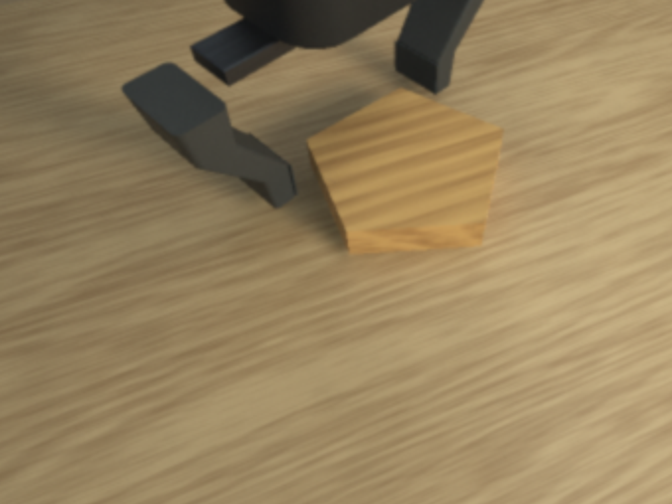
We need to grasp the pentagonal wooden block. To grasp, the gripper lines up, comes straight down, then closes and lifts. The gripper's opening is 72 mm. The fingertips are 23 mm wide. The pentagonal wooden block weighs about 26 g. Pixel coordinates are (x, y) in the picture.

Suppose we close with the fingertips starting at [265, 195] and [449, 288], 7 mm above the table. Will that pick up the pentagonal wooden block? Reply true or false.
false
